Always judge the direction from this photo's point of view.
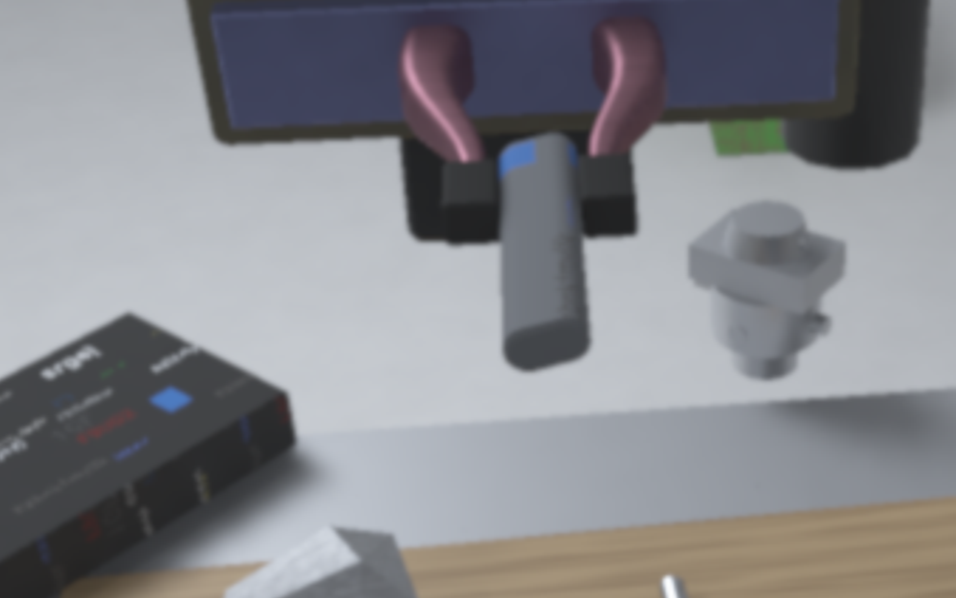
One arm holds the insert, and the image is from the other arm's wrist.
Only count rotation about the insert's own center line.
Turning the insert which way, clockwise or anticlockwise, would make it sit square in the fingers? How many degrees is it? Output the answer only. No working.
13 degrees clockwise
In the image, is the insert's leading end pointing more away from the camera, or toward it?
Toward
